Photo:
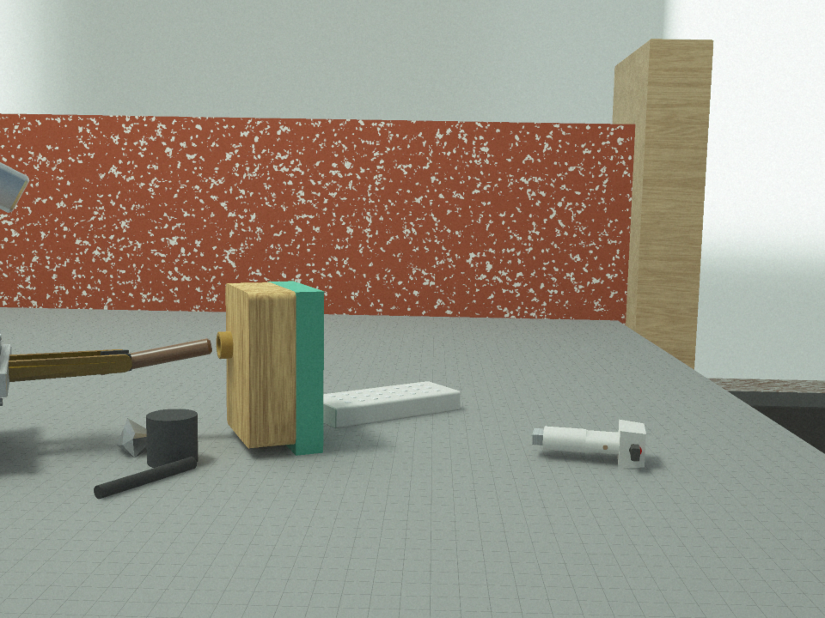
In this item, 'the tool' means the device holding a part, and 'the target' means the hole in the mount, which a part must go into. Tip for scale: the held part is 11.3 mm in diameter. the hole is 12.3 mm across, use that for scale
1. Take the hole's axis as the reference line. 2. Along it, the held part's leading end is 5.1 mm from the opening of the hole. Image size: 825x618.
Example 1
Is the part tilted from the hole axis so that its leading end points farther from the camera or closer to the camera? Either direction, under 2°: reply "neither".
closer
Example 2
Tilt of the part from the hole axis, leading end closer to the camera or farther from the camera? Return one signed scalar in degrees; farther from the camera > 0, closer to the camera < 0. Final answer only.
-15.2
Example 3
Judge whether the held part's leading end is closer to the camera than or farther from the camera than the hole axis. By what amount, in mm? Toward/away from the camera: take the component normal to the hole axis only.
Can't tell exactly from this view: probably between 6.0 mm closer and 10.0 mm farther. I'd look again from closer, or from another side.
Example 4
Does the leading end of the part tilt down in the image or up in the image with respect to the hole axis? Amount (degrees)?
up, 8.4°
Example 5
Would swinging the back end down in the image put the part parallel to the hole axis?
no
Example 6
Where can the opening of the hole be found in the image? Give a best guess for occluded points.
(218, 345)
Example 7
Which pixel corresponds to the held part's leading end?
(211, 345)
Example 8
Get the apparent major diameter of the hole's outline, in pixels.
18 px
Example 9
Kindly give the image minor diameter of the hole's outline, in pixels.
3 px
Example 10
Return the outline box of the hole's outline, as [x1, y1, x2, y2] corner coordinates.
[216, 336, 220, 354]
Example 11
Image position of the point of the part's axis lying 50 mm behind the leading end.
(138, 359)
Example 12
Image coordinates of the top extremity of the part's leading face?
(210, 340)
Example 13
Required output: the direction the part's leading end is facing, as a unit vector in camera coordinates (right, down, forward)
[0.97, -0.19, 0.15]
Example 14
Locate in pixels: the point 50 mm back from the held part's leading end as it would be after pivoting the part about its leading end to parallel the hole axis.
(136, 349)
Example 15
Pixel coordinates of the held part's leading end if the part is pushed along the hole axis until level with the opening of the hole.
(218, 345)
